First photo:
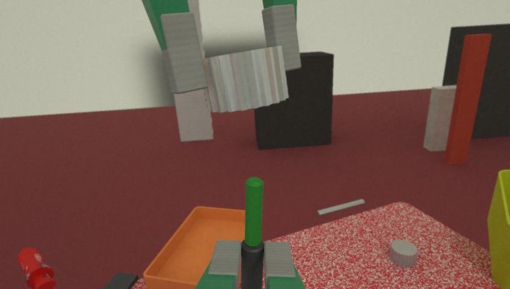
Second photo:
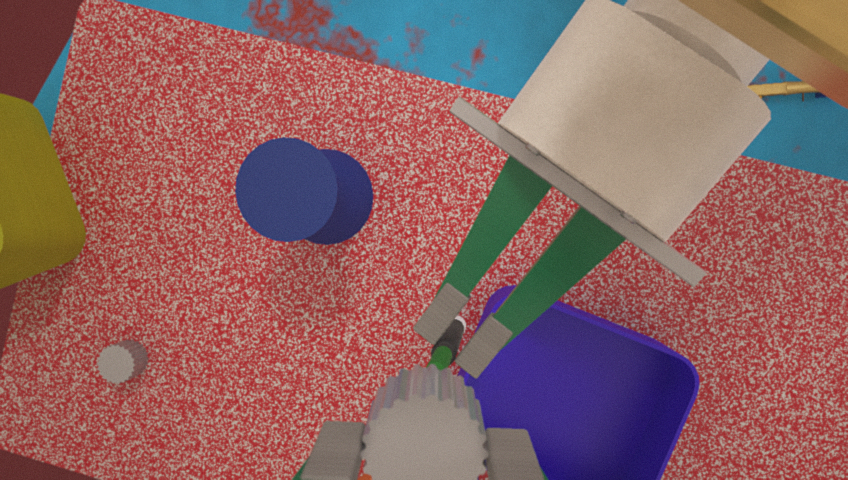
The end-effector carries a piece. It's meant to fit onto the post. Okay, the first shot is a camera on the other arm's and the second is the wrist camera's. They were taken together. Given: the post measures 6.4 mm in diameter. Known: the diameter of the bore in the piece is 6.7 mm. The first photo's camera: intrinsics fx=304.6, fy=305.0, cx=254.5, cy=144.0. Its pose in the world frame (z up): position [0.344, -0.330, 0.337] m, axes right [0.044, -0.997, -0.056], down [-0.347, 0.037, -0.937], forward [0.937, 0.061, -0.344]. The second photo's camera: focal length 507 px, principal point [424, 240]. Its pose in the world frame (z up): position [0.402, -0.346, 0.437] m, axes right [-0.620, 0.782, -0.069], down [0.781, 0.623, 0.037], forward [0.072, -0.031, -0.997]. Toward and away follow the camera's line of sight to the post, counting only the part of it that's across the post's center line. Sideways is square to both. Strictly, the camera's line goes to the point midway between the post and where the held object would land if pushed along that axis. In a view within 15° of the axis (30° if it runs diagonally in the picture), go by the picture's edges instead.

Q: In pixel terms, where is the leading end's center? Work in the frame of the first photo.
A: [247, 102]
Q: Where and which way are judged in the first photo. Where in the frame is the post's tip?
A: [254, 179]
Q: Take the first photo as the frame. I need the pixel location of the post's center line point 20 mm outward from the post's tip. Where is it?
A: [256, 126]
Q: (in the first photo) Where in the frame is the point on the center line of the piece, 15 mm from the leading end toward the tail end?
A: [240, 56]
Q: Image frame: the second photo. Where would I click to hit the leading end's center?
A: [425, 416]
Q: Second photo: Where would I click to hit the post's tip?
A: [434, 373]
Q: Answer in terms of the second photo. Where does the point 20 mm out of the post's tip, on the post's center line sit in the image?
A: [426, 391]
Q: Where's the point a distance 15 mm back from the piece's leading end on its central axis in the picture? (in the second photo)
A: [424, 451]
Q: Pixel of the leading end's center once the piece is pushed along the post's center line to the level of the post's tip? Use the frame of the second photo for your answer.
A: [437, 386]
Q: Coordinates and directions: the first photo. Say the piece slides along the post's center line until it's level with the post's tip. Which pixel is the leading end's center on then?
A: [246, 175]
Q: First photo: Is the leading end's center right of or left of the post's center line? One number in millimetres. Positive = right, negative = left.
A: -2.9
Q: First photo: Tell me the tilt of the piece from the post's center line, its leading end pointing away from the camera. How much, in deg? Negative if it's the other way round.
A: -4
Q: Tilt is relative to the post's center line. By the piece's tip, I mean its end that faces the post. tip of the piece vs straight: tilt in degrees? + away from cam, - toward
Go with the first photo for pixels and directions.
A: -4°
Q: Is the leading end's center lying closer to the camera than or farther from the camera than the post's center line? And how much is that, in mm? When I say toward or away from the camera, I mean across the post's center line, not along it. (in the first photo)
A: Farther, 2.8 mm
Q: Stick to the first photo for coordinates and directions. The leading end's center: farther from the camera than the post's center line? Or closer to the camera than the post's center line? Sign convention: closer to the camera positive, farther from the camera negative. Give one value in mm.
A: -2.8
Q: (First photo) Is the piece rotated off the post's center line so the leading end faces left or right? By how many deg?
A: Right, 11°
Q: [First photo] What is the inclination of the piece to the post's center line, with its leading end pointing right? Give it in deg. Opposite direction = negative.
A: 11
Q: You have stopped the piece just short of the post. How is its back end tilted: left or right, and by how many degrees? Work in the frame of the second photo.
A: Right, 9°
